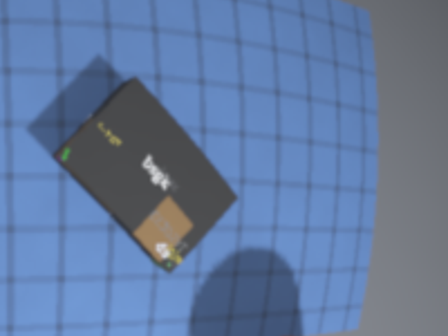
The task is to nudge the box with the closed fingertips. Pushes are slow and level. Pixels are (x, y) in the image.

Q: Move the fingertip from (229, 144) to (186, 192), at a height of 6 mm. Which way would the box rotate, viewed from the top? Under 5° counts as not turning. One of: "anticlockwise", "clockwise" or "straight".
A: clockwise
